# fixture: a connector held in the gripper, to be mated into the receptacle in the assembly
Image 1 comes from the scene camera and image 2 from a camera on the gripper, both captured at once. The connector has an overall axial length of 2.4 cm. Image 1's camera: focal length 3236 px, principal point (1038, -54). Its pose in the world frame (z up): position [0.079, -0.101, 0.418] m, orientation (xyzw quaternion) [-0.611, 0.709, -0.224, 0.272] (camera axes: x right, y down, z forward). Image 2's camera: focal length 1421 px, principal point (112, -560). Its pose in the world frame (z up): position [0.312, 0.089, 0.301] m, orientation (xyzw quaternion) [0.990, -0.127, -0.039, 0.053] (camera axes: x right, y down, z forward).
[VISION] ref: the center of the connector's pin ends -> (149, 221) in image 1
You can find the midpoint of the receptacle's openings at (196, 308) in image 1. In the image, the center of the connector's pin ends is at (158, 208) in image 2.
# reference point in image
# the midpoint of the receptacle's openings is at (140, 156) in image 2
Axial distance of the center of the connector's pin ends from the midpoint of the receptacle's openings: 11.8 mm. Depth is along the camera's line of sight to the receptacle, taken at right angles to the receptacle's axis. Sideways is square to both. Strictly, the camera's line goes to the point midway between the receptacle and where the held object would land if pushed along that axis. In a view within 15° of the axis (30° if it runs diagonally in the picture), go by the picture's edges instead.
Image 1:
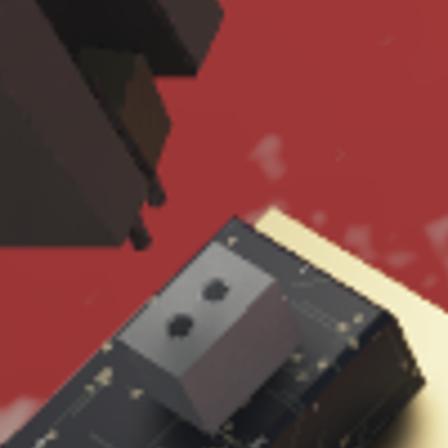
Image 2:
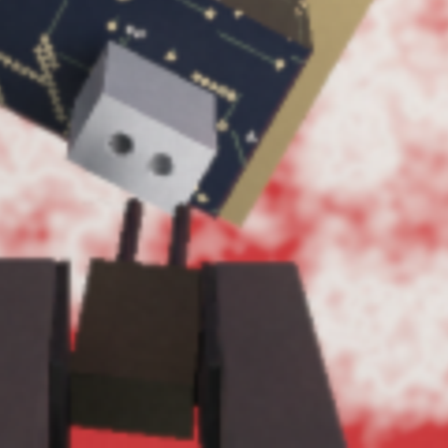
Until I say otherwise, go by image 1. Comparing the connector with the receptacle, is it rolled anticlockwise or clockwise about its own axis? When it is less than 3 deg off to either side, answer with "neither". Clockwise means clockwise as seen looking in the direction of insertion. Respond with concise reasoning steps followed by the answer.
Across its tip, its midline runs from (140, 220) to (158, 222)
Matched to the receptacle, that would run from (142, 216) to (156, 226)
So it's rolled about 27° anticlockwise
So: Anticlockwise

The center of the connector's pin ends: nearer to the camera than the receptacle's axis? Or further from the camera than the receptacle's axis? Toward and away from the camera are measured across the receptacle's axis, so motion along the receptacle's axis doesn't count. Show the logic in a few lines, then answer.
Image 1: tip at (149, 221), receptacle at (196, 308)
Image 2: tip at (158, 208), receptacle at (140, 156)
Let g be the gap along the axis, d the offset away from image 1's camera, and s the offset to the right in image 1
s ≈ 0.0 mm
In image 1 it looks 10.1 mm out along the axis: 0.64 g + 0.77 d = 10.1
In image 2 it looks 4.7 mm out along the axis: 0.55 g - 0.58 d + 0.6 s = 4.7
Solving: g = 11.9 mm, d = 3.2 mm
So: Further

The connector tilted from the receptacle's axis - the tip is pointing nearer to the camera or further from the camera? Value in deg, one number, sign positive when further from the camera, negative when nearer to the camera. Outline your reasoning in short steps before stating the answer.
If it were straight, the connector would be seen about 42° from end-on
It's seen about 34° from end-on
Its tail end leans 42 - 34 = 8° nearer to the camera, so its tip points further from the camera
So: +8

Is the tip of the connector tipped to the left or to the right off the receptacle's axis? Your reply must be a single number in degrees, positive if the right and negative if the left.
-3
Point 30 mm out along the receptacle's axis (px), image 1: (101, 133)
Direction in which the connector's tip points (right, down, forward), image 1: [0.00, 0.58, 0.81]
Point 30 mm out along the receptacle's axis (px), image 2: (125, 356)
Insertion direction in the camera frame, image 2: [0.06, -0.11, 0.99]
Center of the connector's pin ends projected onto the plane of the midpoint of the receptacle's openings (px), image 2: (162, 139)
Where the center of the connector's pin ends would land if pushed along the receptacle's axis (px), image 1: (185, 287)
